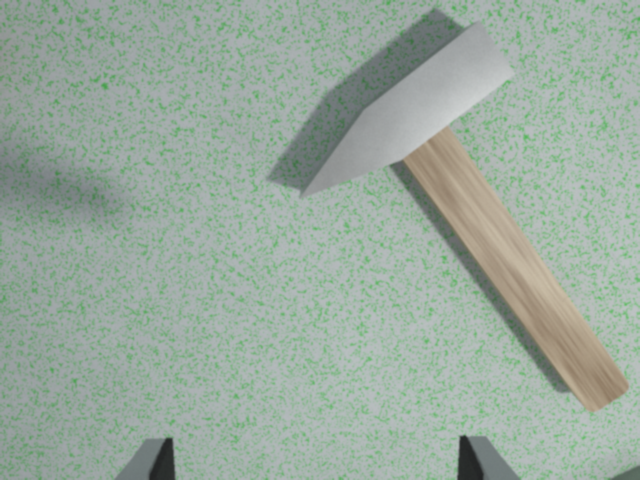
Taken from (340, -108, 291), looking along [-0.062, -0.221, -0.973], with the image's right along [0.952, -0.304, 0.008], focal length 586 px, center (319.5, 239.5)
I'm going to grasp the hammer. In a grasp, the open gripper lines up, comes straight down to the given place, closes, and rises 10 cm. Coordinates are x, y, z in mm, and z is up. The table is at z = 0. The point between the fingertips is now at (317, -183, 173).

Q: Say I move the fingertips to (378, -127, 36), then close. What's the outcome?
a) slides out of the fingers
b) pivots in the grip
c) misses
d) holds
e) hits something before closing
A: c

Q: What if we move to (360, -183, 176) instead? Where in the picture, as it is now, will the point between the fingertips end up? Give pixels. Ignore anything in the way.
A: (509, 414)
